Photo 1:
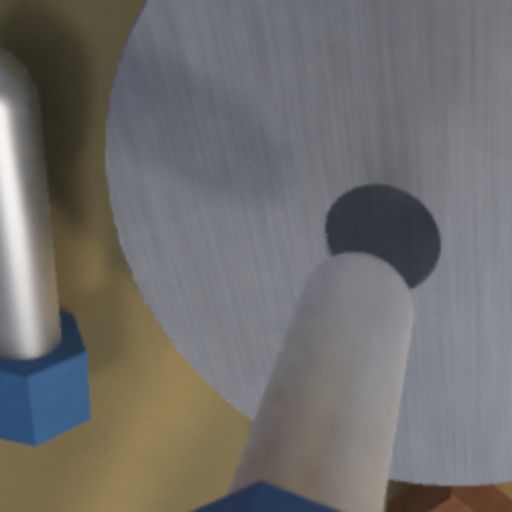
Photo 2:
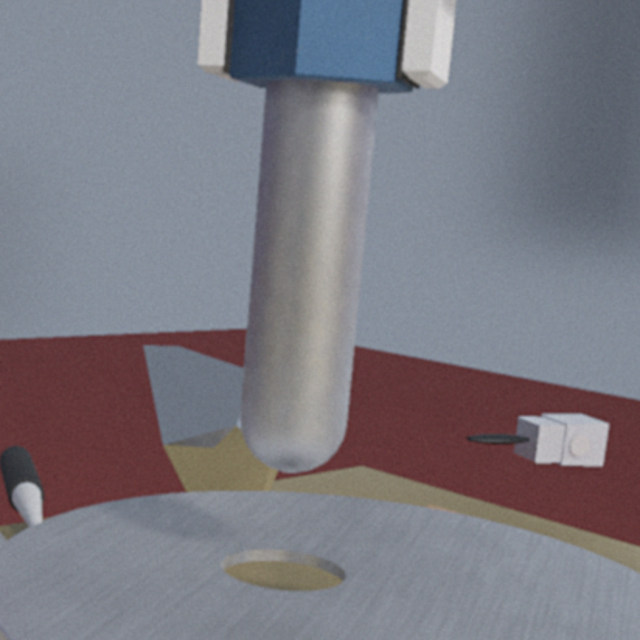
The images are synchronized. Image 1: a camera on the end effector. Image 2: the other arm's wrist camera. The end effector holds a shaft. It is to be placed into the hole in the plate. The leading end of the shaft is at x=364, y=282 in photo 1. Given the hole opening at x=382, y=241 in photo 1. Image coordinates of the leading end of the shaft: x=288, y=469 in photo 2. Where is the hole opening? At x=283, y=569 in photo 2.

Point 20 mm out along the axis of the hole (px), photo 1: x=372, y=283
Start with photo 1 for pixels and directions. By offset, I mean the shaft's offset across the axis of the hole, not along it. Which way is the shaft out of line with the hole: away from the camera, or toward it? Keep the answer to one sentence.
It is out of line toward the camera.
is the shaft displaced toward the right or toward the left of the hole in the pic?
toward the left
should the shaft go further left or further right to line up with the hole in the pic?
further right
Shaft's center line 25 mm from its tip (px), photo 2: x=298, y=360
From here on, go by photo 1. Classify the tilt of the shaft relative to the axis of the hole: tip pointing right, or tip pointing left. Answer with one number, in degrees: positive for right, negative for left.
0
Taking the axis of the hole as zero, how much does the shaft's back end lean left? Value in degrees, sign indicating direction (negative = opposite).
0
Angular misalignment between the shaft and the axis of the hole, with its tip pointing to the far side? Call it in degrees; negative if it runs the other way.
0
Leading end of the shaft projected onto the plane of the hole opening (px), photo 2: x=280, y=566
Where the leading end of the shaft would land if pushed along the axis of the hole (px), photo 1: x=376, y=234
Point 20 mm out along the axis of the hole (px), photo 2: x=290, y=484
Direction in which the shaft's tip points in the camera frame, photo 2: [-0.06, 0.98, 0.21]
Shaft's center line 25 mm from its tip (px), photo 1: x=347, y=347
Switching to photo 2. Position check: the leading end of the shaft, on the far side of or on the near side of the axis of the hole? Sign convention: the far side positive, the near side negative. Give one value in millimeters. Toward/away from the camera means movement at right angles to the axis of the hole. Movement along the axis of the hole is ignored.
2.1
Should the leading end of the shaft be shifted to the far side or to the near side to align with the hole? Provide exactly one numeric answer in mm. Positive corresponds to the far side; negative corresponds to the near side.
-2.1
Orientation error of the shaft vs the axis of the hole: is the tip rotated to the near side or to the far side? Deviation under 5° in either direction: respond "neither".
neither
